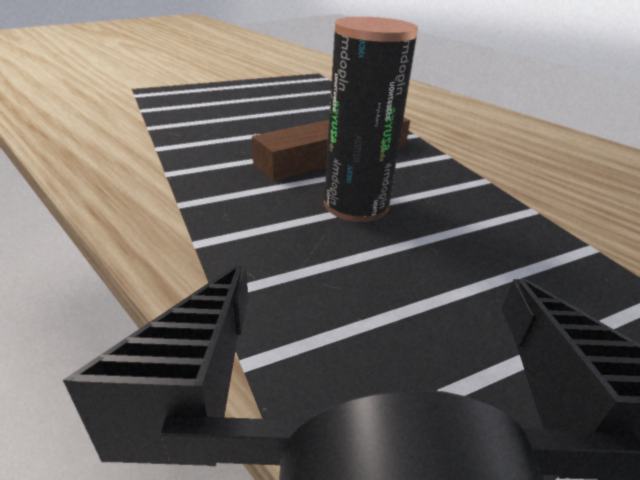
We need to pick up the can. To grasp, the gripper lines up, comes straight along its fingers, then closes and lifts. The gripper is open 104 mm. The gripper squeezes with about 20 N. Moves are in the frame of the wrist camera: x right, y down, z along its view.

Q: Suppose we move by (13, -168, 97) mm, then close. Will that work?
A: No

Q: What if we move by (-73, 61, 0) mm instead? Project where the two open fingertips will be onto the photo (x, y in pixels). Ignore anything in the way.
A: (65, 437) and (326, 447)

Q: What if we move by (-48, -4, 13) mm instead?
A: (140, 270) and (383, 280)

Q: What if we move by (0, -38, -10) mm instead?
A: (243, 185) and (517, 198)

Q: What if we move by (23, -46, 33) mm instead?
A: (308, 178) and (525, 188)

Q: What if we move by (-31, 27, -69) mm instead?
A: (73, 423) and (501, 439)

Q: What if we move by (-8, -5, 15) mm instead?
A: (235, 267) and (474, 277)

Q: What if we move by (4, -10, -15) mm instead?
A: (252, 260) and (536, 273)

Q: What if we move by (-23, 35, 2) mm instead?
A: (191, 370) and (448, 381)
